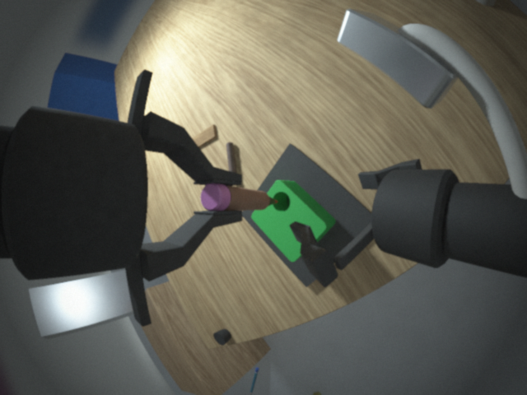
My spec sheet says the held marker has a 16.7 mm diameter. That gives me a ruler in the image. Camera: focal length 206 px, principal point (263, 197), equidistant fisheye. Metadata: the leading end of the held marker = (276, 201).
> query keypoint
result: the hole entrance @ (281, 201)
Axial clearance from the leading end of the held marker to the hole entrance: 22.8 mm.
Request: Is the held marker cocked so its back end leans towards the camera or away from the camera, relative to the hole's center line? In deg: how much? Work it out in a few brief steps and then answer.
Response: If it were straight, the held marker would be seen about 30° from end-on
It's seen about 22° from end-on
Its back end leans 30 - 22 = 8° towards the camera, so its leading end points away from the camera
Answer: 8° towards
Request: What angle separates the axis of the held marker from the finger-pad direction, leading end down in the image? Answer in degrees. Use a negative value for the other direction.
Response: 1
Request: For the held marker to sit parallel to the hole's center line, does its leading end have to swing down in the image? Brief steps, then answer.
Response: Leading end at (276, 201)
50 mm back along its center line: (254, 200)
If it were straight, that would be at (247, 204)
The difference has a component of 4.0 px up in the image
At about 1.2 px/mm, that's 4.0 / 1.2 = 3.3 mm
Its back end leans asin(3.3 / 50) = 4° that way, so its leading end points down in the image
Answer: no
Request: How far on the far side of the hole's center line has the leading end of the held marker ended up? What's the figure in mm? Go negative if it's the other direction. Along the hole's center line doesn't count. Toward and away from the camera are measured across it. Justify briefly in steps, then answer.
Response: Leading end at (276, 201), hole at (281, 201)
Gap along the axis ≈ 22.8 mm
Pushed straight in, it lands at (286, 200)
Its miss has a component of 5.5 px towards the camera
Scale that way ≈ 0.77 px/mm
Offset = 5.5 / 0.77 = 7.1 mm
Answer: -7.1
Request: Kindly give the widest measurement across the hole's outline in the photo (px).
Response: 20
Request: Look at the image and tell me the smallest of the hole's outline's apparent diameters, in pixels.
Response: 18
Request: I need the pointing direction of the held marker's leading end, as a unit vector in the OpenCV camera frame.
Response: [0.42, 0.05, 0.90]
